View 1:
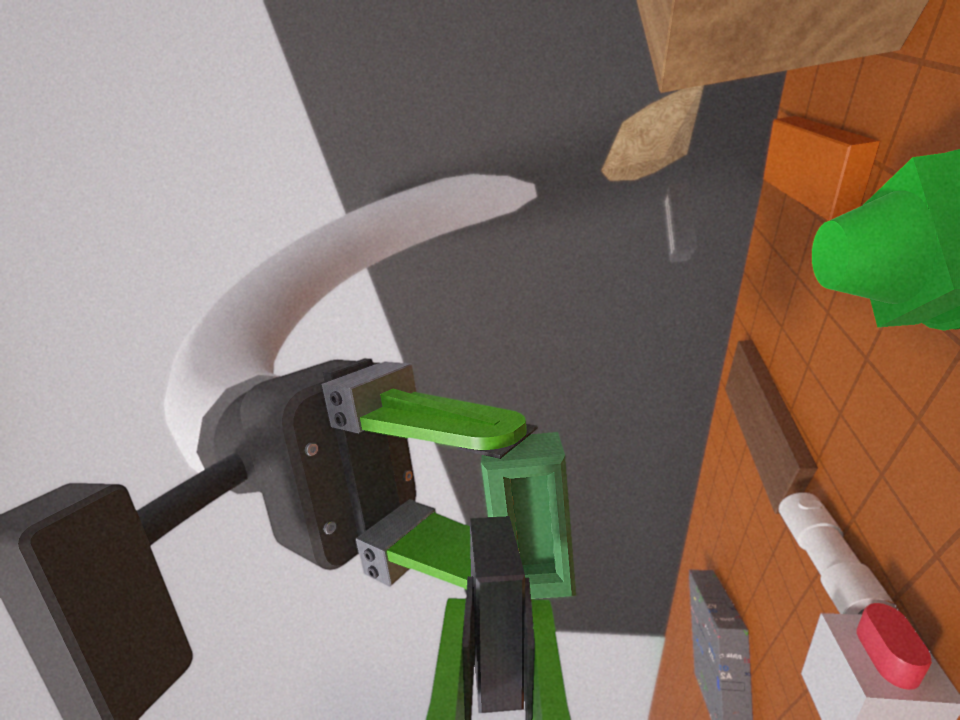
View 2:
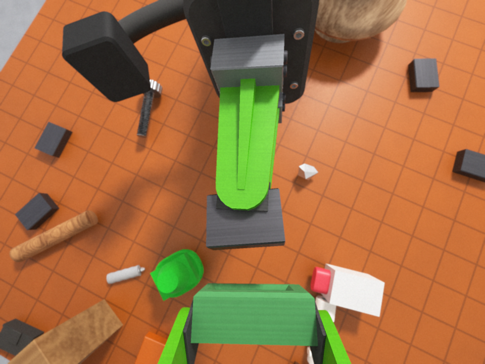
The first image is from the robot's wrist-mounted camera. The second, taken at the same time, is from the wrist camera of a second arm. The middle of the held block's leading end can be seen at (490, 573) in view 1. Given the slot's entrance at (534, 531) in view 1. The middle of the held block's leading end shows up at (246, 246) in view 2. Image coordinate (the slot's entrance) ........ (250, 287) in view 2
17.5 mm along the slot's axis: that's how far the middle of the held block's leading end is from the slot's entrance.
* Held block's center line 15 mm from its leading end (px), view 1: (496, 618)
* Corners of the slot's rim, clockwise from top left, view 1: (510, 482), (548, 478), (557, 577), (521, 579)
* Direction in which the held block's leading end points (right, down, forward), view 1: [-0.07, -0.19, 0.98]
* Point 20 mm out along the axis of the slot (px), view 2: (249, 241)
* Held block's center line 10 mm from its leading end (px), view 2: (245, 223)
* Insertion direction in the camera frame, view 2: [-0.01, 0.96, -0.27]
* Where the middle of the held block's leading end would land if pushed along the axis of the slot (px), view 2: (246, 292)
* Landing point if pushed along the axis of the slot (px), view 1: (491, 530)

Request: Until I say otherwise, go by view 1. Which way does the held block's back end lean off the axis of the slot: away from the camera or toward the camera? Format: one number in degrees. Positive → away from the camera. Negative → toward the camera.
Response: -4

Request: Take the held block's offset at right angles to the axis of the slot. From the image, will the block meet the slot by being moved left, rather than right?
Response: No

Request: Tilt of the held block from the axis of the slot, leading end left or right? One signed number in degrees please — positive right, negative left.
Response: -7

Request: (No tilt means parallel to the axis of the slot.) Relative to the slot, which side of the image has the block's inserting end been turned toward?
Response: Left

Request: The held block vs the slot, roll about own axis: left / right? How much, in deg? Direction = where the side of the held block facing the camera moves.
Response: 6 degrees right

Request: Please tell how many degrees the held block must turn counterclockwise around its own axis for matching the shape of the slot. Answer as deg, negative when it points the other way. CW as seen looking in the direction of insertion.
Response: 6

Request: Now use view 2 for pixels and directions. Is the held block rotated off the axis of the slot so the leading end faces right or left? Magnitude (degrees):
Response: 3 degrees right

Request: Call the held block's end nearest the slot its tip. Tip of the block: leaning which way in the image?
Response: Right
